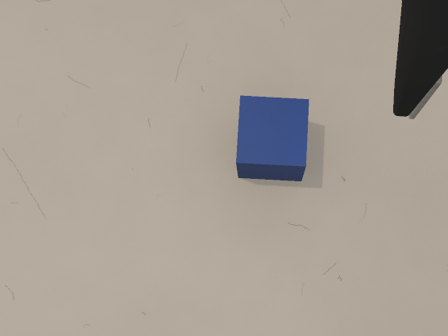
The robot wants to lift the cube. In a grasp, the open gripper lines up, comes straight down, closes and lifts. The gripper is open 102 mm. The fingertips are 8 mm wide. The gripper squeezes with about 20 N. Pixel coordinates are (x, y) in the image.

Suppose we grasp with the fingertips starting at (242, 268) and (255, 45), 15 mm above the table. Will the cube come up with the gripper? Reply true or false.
true
